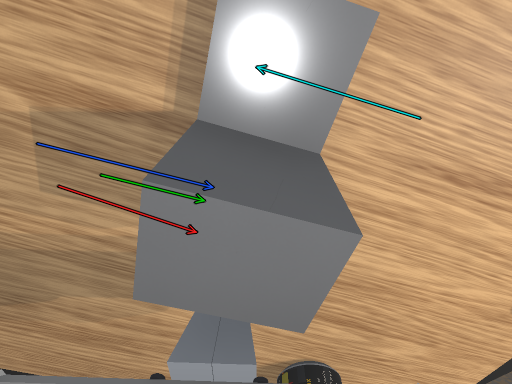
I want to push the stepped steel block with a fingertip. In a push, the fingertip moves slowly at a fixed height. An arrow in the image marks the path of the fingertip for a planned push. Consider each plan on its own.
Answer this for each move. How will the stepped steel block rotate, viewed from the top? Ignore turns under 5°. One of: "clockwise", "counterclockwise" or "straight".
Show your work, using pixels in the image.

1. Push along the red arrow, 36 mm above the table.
Center of mass: (251, 176)
Path: (58, 186) to (196, 232)
Looking along the push, its line passes 29 mm right of the center of mass.
Pushing on the right turns it counterclockwise.
Answer: counterclockwise

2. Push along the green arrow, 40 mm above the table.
Center of mass: (251, 176)
Path: (101, 175) to (204, 200)
Looking along the push, its line passes 9 mm right of the center of mass.
Pushing on the right turns it counterclockwise.
Answer: counterclockwise
